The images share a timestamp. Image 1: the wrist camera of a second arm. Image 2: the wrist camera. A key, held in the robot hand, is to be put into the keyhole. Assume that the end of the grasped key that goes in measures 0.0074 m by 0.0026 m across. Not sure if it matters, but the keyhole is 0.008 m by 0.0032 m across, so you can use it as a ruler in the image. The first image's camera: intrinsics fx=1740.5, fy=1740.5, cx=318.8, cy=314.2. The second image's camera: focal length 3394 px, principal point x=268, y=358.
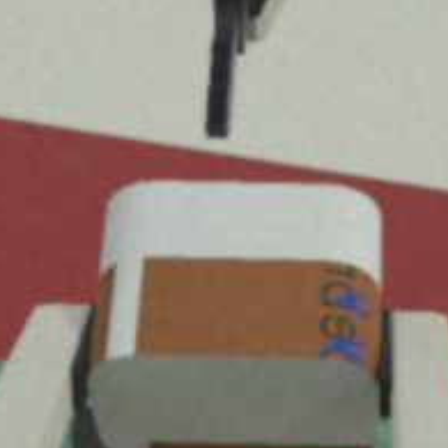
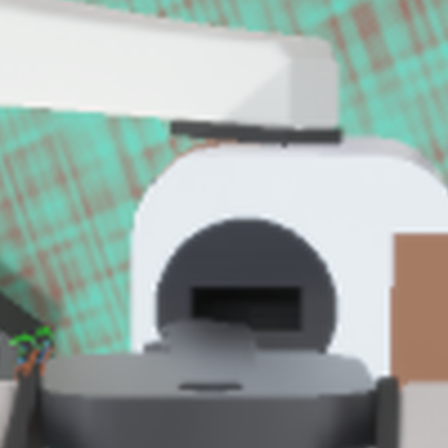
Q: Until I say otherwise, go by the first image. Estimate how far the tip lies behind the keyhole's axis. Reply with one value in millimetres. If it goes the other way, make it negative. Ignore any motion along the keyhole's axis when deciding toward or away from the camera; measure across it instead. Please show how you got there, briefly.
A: Tip at x=216, y=132, keyhole at x=203, y=225
Gap along the axis ≈ 11.4 mm
Pushed straight in, it lands at x=210, y=208
Its miss has a component of 17.3 px toward the viewer
Scale that way ≈ 5.12 px/mm
Offset = 17.3 / 5.12 = 3.4 mm
Final answer: -3.4
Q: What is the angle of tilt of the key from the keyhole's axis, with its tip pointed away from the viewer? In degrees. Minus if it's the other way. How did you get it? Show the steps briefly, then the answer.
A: Tip at x=216, y=132
20 mm back along its center line: x=227, y=17
If it were straight, that would be at x=225, y=10
The difference has a component of 7.2 px away from the viewer
At about 5.5 px/mm, that's 7.2 / 5.5 = 1.3 mm
Its tail end leans asin(1.3 / 20) = 4° that way, so its tip points toward the viewer
Final answer: -4
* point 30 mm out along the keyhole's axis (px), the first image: x=218, y=36
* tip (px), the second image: x=193, y=339
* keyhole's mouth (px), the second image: x=246, y=309
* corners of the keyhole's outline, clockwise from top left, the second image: x=190, y=286, x=301, y=286, x=301, y=331, x=190, y=331
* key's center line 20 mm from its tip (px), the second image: x=202, y=379
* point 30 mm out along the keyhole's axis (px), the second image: x=234, y=359
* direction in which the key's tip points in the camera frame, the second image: [-0.05, -0.13, 0.99]
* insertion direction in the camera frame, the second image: [0.02, -0.12, 0.99]
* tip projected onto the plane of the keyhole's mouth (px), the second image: x=200, y=321
